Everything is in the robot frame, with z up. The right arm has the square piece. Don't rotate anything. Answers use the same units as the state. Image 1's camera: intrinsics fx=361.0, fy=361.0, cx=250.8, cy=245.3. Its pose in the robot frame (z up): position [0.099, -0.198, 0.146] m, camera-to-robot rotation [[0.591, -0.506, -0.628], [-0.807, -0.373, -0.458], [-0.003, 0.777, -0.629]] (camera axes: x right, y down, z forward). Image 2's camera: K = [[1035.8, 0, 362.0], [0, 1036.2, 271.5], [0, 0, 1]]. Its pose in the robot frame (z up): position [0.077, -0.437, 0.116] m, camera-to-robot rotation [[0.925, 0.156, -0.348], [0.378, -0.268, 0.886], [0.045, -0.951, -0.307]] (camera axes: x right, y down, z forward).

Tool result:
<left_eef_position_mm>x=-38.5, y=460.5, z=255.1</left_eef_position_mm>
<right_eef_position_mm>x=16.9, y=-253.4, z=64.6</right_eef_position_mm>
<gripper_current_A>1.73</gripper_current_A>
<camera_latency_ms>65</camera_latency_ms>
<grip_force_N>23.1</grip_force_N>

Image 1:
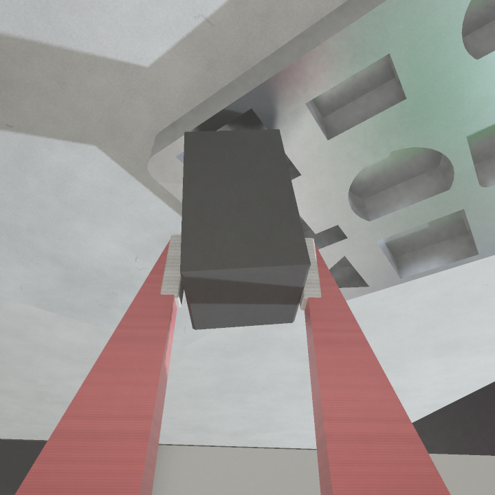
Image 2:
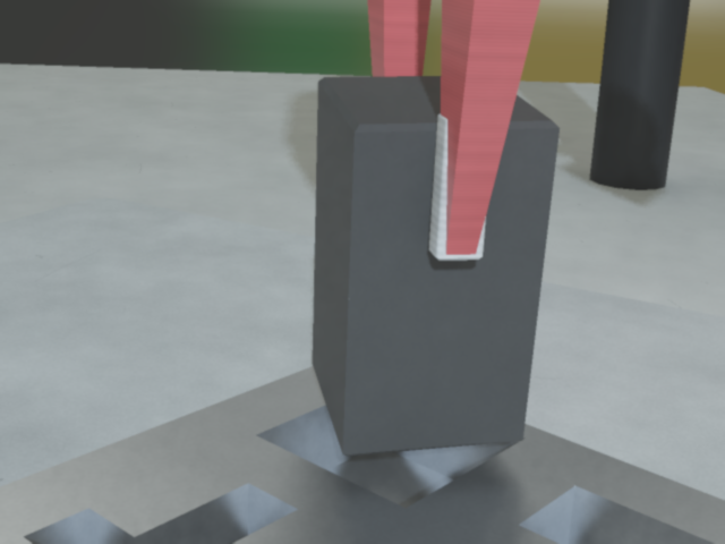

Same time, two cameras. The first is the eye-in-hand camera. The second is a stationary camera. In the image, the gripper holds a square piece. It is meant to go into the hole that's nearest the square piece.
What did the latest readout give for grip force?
23.1 N
